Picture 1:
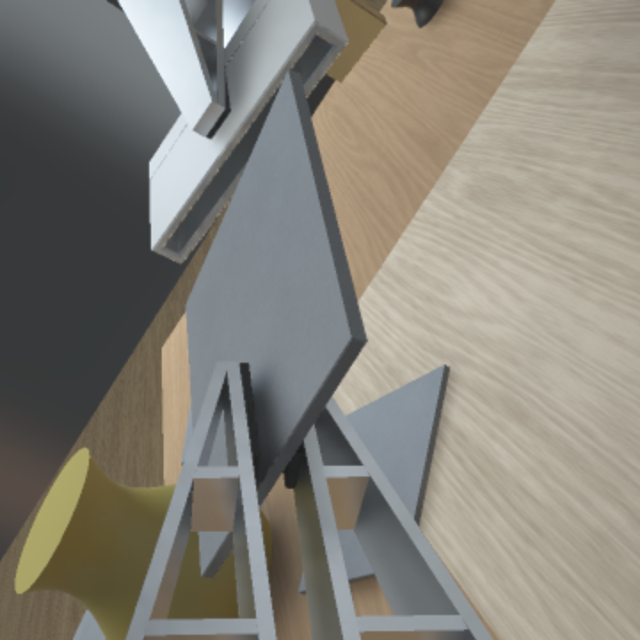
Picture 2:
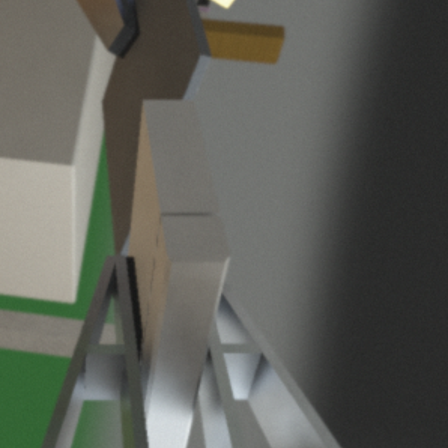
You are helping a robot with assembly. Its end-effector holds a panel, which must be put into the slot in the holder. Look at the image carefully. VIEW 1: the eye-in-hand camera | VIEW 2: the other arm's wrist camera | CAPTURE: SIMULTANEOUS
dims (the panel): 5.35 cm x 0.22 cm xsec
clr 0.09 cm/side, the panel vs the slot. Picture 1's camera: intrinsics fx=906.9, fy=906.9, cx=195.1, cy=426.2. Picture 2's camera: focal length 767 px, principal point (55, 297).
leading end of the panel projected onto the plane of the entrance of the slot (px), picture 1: (229, 147)
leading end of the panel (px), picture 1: (236, 201)
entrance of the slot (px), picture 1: (241, 156)
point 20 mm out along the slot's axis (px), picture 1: (249, 214)
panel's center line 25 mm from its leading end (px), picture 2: (147, 103)

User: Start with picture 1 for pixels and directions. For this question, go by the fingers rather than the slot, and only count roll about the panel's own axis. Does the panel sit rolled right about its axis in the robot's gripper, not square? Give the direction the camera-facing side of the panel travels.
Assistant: yes
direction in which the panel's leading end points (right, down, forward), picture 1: [-0.04, -0.74, 0.67]

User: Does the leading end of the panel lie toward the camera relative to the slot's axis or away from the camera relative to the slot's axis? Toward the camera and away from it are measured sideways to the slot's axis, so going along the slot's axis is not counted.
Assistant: toward

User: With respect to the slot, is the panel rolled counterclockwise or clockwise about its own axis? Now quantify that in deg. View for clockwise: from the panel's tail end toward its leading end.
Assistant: 13 degrees counterclockwise
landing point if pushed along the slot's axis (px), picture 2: (168, 235)
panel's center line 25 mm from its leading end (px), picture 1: (247, 286)
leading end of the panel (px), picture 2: (158, 172)
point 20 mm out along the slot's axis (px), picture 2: (141, 170)
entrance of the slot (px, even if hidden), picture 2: (150, 237)
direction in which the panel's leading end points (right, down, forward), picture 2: [0.01, 0.73, -0.68]

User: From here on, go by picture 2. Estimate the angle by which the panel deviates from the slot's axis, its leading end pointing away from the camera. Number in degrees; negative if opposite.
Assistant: 0
